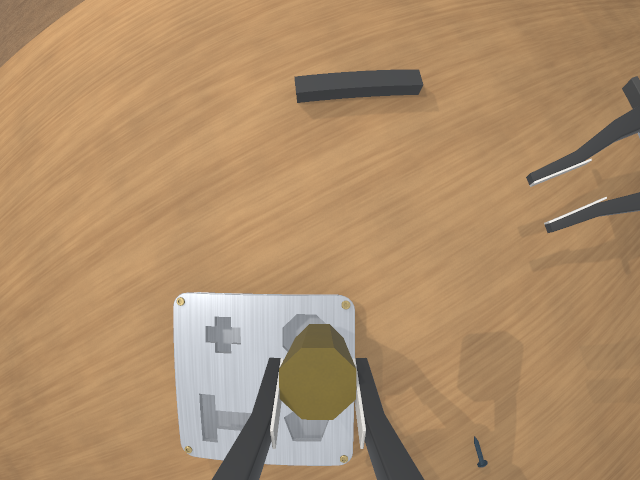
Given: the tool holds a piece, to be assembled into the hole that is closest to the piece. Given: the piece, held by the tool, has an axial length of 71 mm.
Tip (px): (319, 347)
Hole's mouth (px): (306, 337)
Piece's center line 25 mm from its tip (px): (318, 357)
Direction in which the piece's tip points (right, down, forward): [0.01, 0.13, 0.99]
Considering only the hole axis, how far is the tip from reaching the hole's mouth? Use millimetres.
Hard to tell from nearly end-on: about 11 to 32 mm. A look from the side would settle it.
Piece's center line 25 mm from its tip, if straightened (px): (319, 357)
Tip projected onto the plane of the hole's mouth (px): (319, 342)
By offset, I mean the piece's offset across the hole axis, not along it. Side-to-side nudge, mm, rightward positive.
-8 mm
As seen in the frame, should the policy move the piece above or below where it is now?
Above
